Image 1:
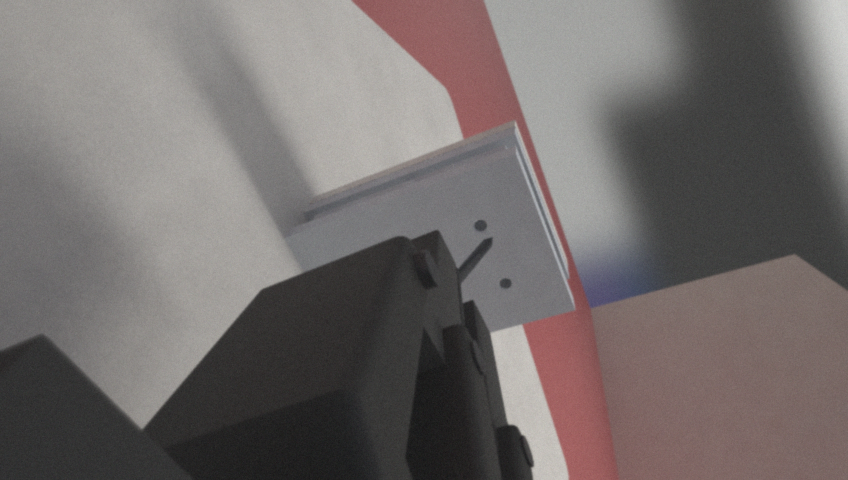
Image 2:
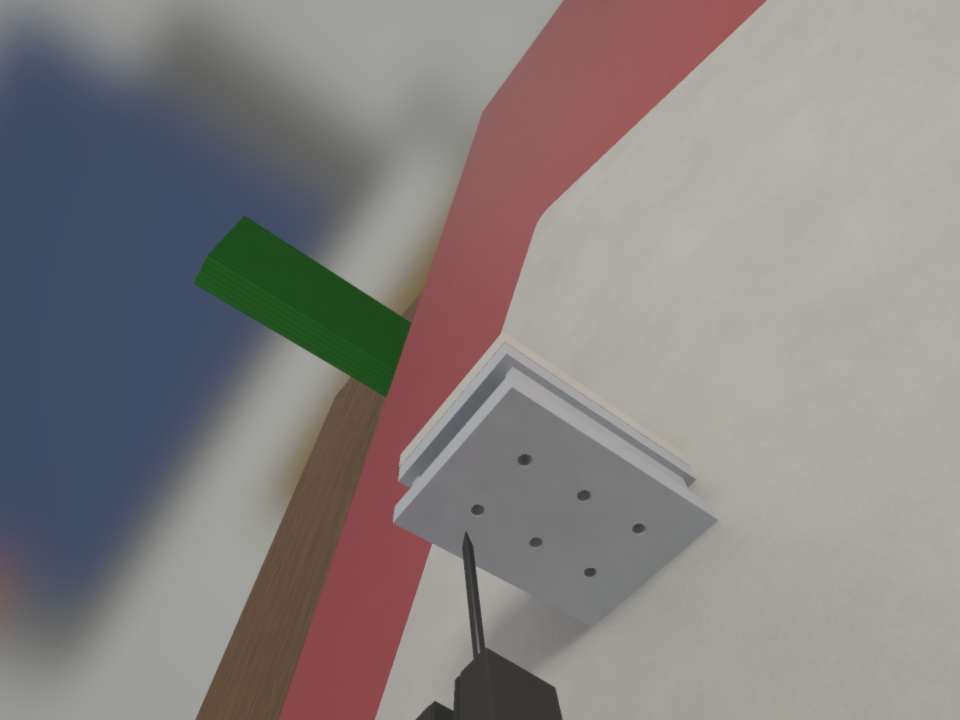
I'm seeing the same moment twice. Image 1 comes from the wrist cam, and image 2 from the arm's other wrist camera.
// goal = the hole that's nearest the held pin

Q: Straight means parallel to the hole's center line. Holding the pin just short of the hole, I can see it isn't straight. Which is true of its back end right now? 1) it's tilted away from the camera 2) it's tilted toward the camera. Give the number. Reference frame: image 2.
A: 1

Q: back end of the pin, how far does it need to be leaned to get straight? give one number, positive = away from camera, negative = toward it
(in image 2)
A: -16.9°

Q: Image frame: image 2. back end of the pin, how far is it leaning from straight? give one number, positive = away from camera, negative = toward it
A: +16.9°

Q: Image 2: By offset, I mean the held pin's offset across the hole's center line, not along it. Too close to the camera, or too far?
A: Too close.

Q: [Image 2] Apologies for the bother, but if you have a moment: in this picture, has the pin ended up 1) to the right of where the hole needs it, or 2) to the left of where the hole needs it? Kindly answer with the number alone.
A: 2

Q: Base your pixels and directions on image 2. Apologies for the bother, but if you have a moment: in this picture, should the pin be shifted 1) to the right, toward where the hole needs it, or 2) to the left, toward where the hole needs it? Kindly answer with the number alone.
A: 1

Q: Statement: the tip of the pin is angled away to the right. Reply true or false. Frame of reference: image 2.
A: false

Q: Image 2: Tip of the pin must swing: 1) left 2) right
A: 2
